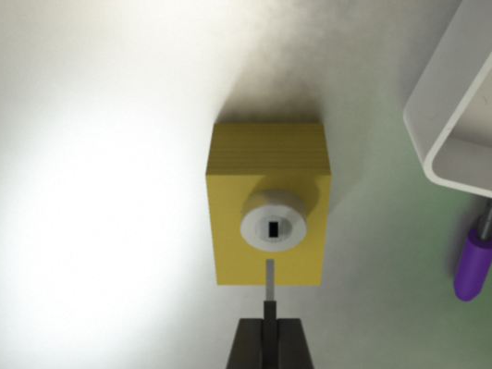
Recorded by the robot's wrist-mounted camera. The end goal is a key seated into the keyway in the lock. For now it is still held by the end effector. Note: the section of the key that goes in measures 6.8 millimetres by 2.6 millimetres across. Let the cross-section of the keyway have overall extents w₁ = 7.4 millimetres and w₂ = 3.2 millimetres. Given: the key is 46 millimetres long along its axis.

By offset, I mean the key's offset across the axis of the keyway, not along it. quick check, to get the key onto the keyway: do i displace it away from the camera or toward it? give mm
toward the camera, 8.4 mm

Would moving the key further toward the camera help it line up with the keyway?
Yes

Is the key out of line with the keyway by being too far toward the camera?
No

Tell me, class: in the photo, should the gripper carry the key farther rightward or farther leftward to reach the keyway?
It should carry it farther rightward.

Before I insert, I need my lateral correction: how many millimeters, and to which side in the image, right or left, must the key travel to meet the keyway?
1.2 mm, right
